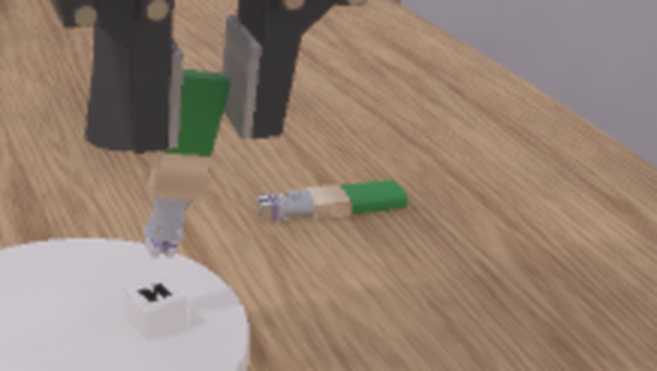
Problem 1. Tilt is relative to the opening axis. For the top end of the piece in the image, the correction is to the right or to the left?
left
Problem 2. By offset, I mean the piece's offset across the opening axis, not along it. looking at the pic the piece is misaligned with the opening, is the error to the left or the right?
to the right
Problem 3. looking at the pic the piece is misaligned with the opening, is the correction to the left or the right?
to the left
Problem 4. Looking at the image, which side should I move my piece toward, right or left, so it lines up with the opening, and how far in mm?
Left, 1.5 mm
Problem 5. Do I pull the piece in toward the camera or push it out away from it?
Pull it in toward the camera, 5.3 mm.
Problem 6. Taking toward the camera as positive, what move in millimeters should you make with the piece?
5.3 mm
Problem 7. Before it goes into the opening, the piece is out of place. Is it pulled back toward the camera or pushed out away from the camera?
Pushed out
